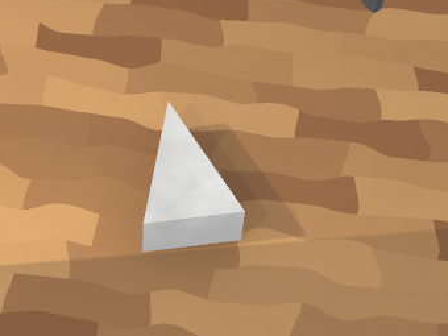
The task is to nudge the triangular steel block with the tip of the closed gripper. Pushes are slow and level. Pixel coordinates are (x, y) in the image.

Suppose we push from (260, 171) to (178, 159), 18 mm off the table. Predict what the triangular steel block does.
It slides, and turns counterclockwise by about 25° (seen from above).
